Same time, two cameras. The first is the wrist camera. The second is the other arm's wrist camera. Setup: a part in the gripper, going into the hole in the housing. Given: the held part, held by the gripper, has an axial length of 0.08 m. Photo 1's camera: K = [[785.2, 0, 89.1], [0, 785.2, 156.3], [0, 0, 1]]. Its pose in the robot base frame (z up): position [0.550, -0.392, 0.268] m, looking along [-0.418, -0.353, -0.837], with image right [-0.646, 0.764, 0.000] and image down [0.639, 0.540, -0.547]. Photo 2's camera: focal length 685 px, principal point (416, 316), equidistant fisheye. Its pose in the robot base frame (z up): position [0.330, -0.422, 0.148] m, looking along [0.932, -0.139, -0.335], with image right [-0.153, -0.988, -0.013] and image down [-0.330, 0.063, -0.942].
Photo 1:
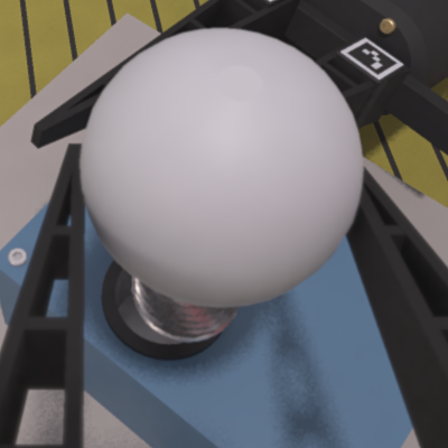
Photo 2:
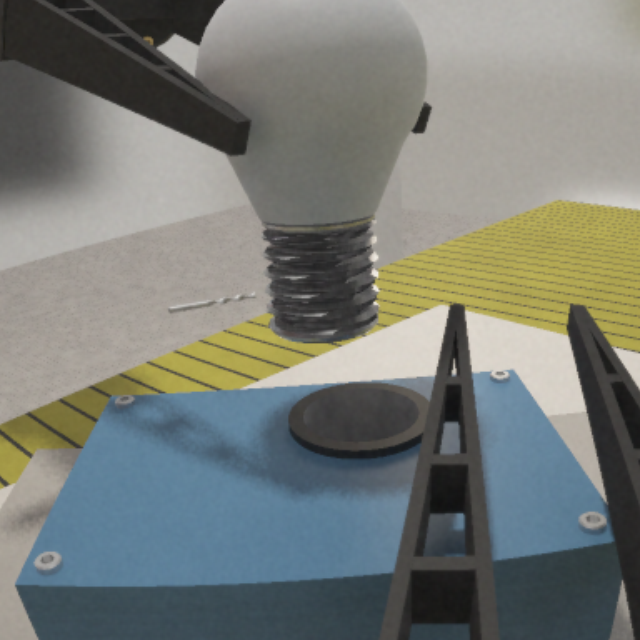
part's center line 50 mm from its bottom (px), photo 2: (312, 102)
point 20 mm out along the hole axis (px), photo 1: (172, 261)
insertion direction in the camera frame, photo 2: [0.01, 0.94, 0.34]
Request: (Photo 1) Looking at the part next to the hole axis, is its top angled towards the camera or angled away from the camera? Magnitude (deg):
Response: 0°
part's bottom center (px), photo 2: (324, 324)
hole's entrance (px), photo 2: (361, 413)
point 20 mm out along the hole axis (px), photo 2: (357, 333)
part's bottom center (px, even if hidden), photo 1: (184, 292)
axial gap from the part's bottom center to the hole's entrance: 20.9 mm
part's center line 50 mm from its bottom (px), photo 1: (213, 184)
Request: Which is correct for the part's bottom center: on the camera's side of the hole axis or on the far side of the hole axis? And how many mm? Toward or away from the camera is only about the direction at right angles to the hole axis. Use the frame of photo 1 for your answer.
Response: camera's side, 7.5 mm
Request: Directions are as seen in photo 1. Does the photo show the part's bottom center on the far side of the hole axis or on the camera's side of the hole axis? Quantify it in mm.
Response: camera's side, 7.5 mm
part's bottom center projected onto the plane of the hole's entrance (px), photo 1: (176, 324)
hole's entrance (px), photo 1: (166, 294)
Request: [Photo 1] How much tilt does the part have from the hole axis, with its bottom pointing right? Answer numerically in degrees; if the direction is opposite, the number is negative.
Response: 0
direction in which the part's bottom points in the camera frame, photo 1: [0.00, 0.54, 0.84]
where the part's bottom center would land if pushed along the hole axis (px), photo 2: (329, 405)
